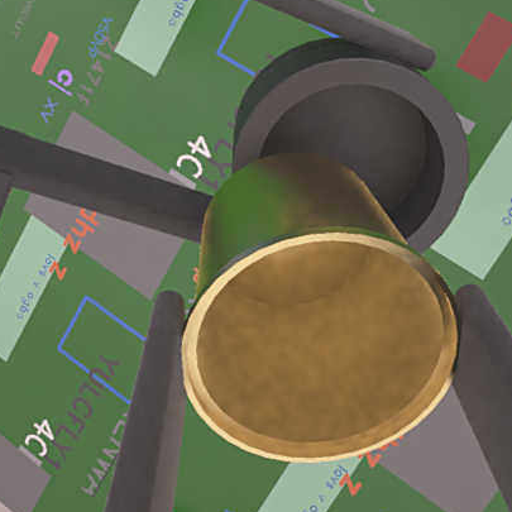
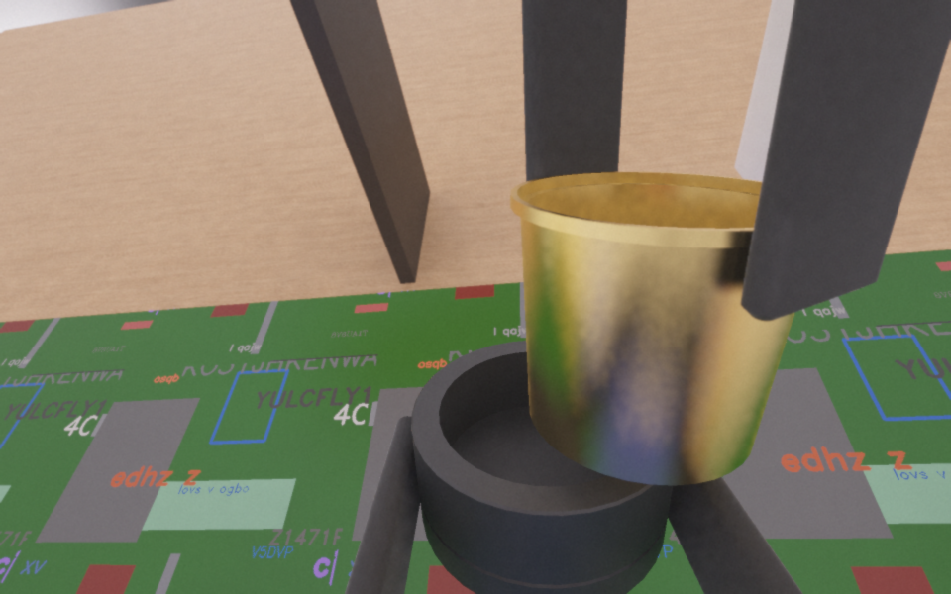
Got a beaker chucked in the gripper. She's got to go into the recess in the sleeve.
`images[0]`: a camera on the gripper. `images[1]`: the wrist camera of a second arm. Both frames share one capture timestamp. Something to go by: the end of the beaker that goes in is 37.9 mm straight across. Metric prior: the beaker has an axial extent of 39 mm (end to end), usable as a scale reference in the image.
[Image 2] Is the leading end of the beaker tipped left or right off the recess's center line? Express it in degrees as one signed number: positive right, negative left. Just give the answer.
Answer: -1
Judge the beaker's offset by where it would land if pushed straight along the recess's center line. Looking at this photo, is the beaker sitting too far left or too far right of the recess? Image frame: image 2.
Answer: It's sitting too far right.
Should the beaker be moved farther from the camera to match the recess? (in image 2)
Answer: Yes
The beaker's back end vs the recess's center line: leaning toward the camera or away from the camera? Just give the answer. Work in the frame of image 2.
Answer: away
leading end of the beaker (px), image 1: (290, 233)
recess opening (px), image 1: (350, 175)
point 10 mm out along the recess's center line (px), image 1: (358, 193)
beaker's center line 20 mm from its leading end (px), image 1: (305, 287)
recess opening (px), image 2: (542, 407)
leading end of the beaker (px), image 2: (635, 411)
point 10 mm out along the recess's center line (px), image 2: (542, 364)
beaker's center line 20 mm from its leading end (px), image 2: (647, 308)
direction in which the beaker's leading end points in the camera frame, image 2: [0.01, 0.93, 0.36]
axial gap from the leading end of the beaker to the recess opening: 4.0 mm
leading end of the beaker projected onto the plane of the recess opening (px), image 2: (633, 429)
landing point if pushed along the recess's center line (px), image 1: (289, 224)
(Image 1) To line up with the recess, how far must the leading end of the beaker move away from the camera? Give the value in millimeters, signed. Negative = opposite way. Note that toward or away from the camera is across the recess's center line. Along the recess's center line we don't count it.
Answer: -7.9
